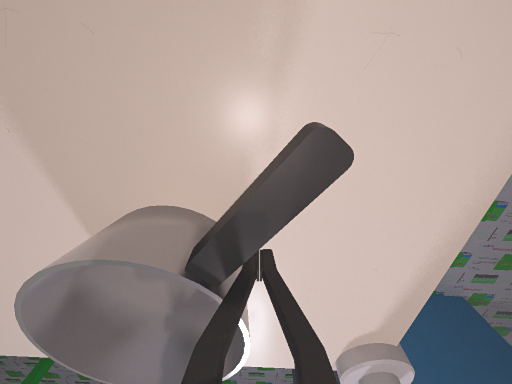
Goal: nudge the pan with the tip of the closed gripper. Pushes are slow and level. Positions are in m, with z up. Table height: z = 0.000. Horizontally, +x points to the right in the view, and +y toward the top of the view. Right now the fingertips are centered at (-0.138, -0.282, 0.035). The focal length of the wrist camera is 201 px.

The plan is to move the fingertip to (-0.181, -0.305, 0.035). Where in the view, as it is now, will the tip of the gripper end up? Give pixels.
(201, 277)

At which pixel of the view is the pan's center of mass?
(168, 283)

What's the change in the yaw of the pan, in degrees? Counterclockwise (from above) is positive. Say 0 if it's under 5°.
0

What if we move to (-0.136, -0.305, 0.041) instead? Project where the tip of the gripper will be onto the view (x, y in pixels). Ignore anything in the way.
(261, 285)

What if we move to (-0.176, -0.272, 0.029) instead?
(204, 237)

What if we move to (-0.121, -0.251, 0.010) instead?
(282, 197)

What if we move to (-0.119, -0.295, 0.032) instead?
(285, 265)
